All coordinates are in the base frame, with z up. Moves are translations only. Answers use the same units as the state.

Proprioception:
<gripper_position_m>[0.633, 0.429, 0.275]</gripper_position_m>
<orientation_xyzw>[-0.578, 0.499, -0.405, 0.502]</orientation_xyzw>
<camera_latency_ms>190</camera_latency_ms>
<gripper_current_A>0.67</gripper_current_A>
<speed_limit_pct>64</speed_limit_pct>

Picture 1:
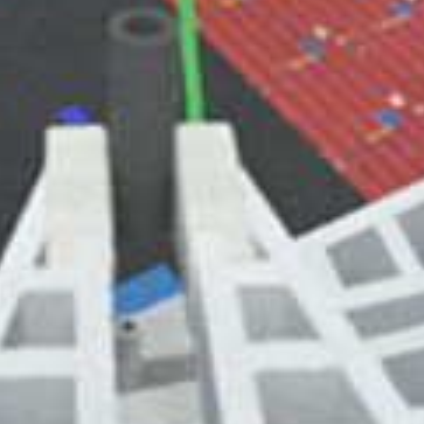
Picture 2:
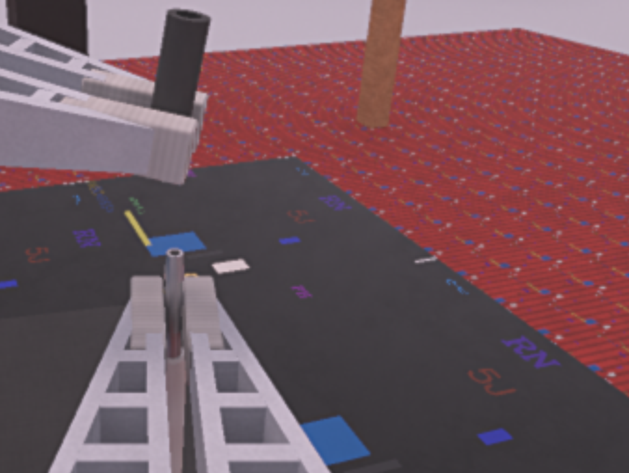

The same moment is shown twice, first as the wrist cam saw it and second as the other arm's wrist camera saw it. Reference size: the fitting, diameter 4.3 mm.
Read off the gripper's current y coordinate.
0.429 m

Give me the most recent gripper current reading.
0.67 A
